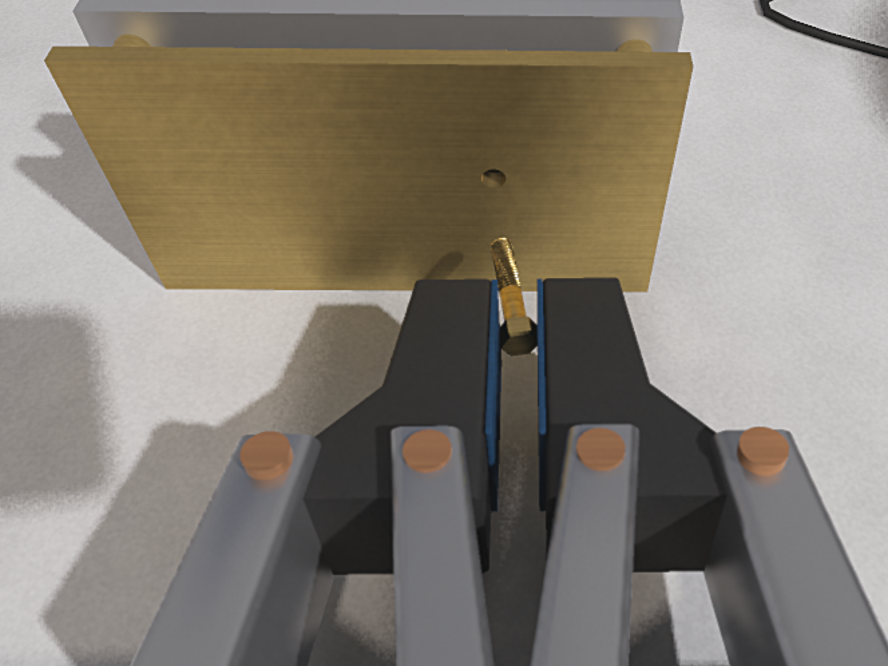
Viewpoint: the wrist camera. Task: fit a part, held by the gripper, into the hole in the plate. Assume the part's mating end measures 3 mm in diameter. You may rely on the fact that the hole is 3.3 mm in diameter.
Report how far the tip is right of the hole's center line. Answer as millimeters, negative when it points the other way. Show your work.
Tip at (501, 245), hole at (493, 178)
Gap along the axis ≈ 6.4 mm
Pushed straight in, it lands at (502, 211)
Its miss has a component of 9.3 px right
Scale that way ≈ 7.29 px/mm
Offset = 9.3 / 7.29 = 1.3 mm
Final answer: 1.3
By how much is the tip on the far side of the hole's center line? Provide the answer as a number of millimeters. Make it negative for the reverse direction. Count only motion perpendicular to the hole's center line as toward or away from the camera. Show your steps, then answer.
Tip at (501, 245), hole at (493, 178)
Gap along the axis ≈ 6.4 mm
Pushed straight in, it lands at (502, 211)
Its miss has a component of 32.9 px away from the camera
Scale that way ≈ 5.4 px/mm
Offset = 32.9 / 5.4 = 6.1 mm
Final answer: 6.1
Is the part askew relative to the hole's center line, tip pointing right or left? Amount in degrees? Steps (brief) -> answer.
Tip at (501, 245)
10 mm back along its center line: (512, 301)
If it were straight, that would be at (500, 302)
The difference has a component of 12.1 px right
At about 7.81 px/mm, that's 12.1 / 7.81 = 1.5 mm
Its back end leans asin(1.5 / 10) = 9° that way, so its tip points left
Final answer: 9 degrees left
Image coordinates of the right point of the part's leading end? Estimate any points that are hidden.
(512, 244)
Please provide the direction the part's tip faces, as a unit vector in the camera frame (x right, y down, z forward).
[-0.16, -0.78, 0.60]
